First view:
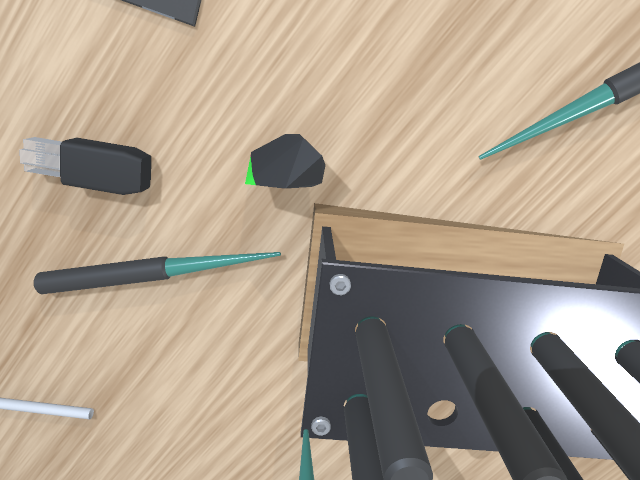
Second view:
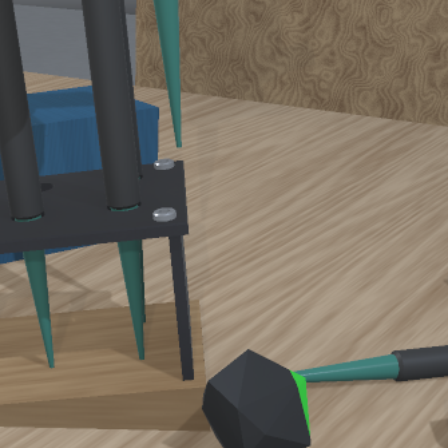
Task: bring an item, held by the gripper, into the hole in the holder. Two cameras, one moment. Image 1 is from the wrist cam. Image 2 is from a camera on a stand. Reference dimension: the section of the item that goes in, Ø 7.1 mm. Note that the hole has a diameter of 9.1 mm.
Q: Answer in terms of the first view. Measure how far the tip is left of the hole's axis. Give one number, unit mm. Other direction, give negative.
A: 40.0
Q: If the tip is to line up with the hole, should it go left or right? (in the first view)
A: Right
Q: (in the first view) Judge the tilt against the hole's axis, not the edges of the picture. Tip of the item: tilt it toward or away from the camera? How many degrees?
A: Toward, 2.0°
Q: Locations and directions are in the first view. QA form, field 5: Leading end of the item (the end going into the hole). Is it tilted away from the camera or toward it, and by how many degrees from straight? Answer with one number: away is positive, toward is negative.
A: 2.0°
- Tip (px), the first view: (306, 431)
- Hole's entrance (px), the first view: (442, 413)
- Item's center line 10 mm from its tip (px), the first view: (306, 455)
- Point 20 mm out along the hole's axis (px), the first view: (462, 462)
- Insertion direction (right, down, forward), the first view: [-0.03, -0.32, 0.95]
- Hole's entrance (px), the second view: (37, 187)
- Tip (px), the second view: (179, 147)
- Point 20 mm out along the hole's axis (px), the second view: (27, 116)
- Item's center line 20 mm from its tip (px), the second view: (172, 74)
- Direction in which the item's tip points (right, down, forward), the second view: [0.13, 0.87, 0.48]
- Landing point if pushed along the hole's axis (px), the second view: (180, 166)
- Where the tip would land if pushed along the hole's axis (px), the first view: (305, 418)
